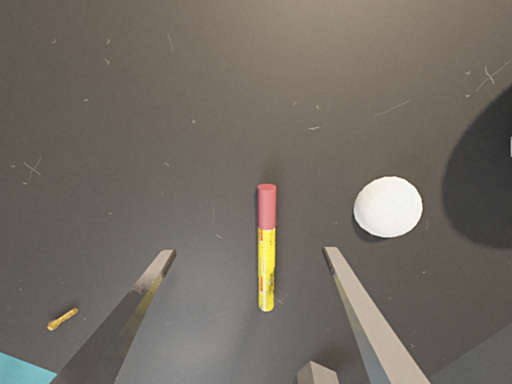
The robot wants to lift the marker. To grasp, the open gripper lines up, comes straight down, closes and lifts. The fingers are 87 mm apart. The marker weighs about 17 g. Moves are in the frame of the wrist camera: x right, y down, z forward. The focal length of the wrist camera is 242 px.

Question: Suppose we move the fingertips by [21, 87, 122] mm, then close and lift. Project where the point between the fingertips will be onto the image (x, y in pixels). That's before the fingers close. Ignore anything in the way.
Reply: [270, 302]

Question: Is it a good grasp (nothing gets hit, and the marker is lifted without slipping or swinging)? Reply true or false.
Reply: true

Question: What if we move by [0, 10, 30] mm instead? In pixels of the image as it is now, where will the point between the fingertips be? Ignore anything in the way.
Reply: [249, 254]

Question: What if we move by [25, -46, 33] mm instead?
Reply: [284, 177]

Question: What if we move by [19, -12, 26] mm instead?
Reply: [277, 224]

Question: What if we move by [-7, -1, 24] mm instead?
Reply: [239, 241]
